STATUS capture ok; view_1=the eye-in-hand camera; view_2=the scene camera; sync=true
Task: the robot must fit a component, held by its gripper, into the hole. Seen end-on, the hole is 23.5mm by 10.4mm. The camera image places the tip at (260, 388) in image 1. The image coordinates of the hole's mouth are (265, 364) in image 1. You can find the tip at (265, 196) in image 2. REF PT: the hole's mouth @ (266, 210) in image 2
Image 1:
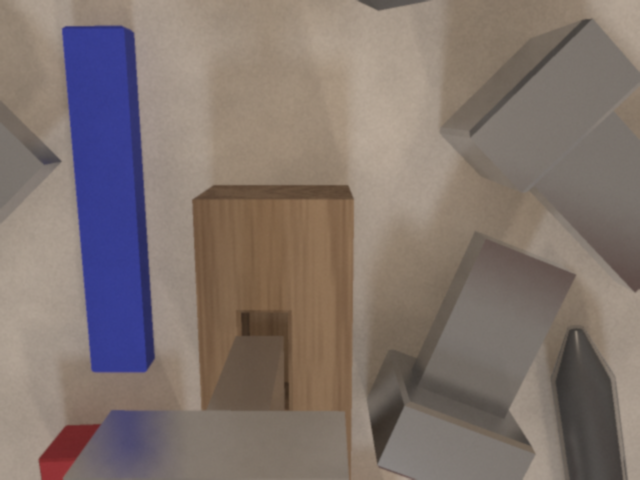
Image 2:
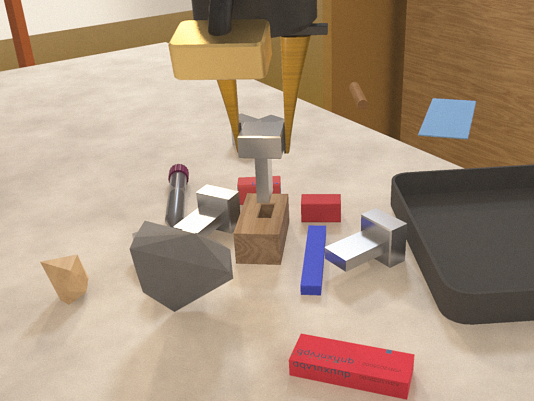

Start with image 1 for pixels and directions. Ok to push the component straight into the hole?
Yes. It's lined up and straight, so slide it straight in.
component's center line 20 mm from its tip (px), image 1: (248, 440)
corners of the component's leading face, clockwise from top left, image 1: (235, 335), (283, 335), (284, 438), (239, 438)
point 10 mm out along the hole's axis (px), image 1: (260, 383)
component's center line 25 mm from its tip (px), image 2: (263, 167)
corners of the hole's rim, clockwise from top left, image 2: (261, 203), (274, 203), (270, 217), (257, 217)
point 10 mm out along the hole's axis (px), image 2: (265, 198)
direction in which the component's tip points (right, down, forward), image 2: [0.04, 0.89, 0.45]
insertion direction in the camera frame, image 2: [0.05, 0.89, 0.46]
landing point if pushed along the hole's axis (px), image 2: (265, 210)
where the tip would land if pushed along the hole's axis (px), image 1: (265, 364)
